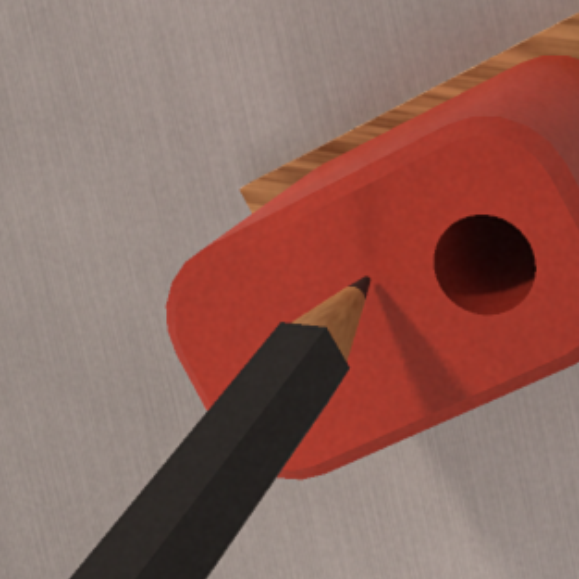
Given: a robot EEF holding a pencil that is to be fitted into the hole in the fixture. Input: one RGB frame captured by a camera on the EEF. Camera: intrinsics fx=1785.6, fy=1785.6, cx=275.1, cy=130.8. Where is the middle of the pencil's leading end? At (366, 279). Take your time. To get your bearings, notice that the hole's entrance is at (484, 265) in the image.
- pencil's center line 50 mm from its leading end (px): (190, 513)
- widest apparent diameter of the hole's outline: 105 px
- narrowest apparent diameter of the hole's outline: 98 px
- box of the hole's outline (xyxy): [433, 214, 535, 315]
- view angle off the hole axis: 19°
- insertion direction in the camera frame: [0.31, -0.18, 0.93]
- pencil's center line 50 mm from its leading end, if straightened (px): (199, 449)
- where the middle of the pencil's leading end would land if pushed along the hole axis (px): (370, 276)
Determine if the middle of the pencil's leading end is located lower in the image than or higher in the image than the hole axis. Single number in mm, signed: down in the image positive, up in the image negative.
2
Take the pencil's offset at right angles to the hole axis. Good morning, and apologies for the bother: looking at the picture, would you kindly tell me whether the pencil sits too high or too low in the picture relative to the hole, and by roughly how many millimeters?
Too low, by 2 mm
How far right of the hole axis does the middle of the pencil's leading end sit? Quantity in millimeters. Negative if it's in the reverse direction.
-12
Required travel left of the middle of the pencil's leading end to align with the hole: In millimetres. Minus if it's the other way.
-12
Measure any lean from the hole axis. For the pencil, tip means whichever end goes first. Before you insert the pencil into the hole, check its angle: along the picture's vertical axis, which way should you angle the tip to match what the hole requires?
Down
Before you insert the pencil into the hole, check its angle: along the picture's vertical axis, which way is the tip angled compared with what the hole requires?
Up
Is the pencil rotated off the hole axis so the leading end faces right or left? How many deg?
right, 1°
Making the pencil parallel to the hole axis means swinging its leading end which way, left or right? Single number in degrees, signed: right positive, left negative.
-1
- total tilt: 6°
